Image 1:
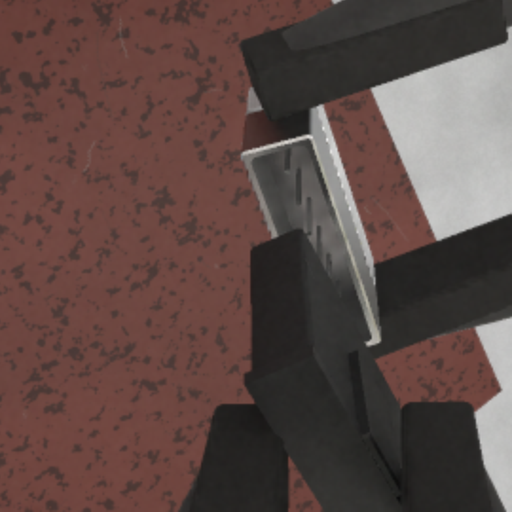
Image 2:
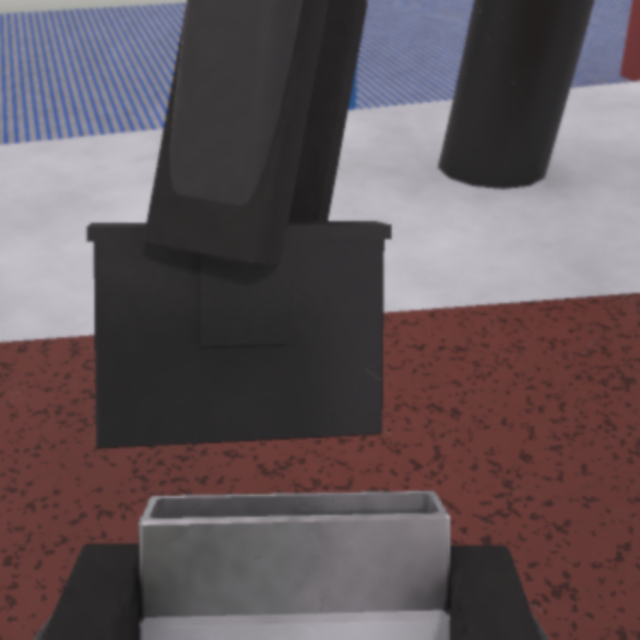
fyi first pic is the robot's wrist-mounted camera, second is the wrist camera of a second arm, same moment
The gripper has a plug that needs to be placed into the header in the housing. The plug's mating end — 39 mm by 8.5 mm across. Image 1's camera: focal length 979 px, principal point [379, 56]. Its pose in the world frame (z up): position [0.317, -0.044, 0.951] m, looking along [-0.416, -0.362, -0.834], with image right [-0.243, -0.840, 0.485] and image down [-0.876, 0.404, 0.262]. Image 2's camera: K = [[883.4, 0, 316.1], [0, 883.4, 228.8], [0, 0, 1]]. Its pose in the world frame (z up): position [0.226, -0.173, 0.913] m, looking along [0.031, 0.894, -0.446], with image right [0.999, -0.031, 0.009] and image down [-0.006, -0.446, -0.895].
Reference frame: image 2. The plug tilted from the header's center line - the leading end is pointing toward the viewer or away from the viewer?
away

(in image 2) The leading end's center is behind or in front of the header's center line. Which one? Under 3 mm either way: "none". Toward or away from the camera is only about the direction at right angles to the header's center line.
none

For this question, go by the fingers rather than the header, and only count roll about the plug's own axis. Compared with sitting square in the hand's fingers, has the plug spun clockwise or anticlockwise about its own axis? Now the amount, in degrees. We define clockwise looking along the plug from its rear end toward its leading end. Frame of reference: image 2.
anticlockwise, 23°

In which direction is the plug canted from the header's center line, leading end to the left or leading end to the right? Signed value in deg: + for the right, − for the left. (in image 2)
0

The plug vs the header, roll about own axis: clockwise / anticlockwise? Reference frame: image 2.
anticlockwise
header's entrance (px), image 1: [314, 254]
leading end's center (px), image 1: [329, 332]
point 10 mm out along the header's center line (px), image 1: [314, 293]
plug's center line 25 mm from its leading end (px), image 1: [343, 456]
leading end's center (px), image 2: [240, 433]
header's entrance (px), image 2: [294, 505]
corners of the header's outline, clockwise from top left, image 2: [157, 498], [429, 492], [440, 512], [148, 518]
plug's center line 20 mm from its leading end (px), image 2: [240, 290]
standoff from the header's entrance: 10.3 mm
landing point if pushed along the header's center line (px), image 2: [241, 506]
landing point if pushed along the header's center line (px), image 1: [328, 290]
